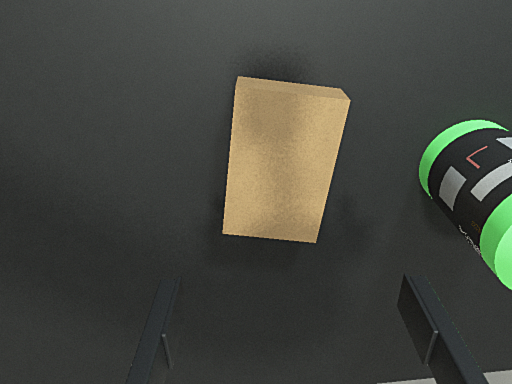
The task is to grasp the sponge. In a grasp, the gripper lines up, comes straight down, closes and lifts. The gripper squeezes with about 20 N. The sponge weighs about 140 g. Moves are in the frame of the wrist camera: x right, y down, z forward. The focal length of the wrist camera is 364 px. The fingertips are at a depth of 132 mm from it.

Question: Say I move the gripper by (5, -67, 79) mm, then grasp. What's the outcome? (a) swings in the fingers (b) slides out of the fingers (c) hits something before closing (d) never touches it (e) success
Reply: d

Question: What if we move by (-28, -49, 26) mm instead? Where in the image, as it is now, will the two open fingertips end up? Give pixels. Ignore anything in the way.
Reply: (132, 164) and (311, 160)

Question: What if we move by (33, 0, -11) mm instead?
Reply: (275, 301) and (511, 298)
